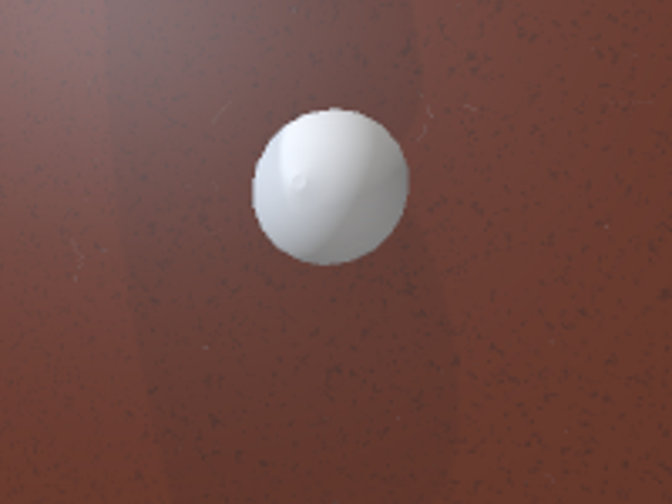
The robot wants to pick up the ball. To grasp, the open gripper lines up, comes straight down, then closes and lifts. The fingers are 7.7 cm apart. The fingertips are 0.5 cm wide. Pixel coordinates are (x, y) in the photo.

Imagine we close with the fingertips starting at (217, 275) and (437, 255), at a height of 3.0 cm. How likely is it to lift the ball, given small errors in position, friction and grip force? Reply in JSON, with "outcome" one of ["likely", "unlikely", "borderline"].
{"outcome": "unlikely"}
